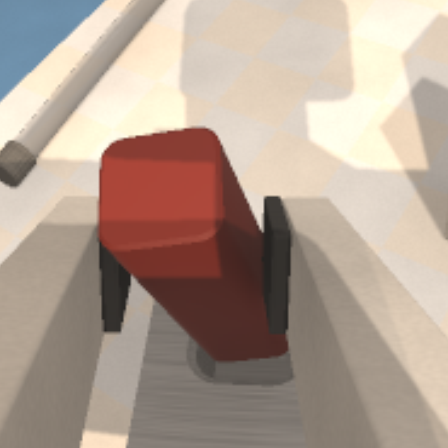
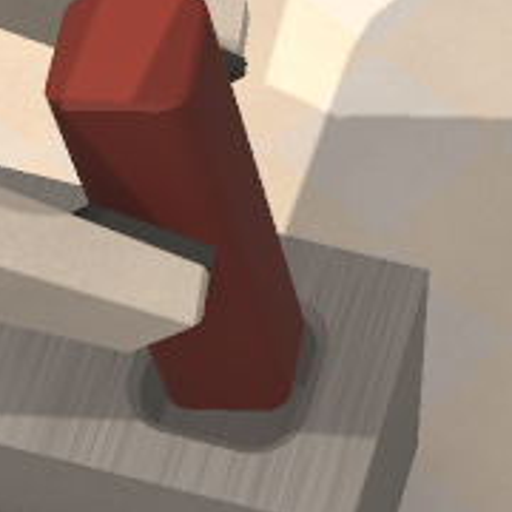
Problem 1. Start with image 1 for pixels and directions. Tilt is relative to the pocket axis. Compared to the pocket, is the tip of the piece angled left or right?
Right.
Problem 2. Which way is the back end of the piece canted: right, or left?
It's canted left.
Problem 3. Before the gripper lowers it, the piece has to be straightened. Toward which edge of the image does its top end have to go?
Right
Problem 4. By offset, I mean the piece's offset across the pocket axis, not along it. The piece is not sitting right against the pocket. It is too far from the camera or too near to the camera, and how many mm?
Too far from the camera, by 1.1 mm.
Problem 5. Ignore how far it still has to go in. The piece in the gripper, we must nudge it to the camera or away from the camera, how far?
To the camera, 1.1 mm.
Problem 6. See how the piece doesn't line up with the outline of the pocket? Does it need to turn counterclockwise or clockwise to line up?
clockwise
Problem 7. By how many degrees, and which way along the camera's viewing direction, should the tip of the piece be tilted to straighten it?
9° toward the camera
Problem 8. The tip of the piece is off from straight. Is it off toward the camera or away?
away
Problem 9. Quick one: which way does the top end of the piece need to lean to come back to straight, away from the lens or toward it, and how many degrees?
Away from the lens, 9°
